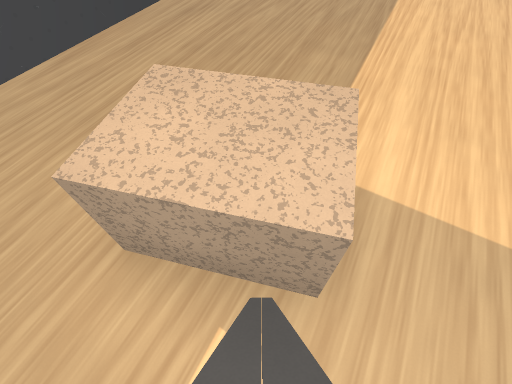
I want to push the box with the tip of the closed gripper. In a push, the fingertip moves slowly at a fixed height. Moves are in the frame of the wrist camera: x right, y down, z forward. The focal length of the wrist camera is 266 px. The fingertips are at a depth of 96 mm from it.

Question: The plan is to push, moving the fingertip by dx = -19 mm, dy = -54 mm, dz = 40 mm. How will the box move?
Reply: It slides along with almost no turn.
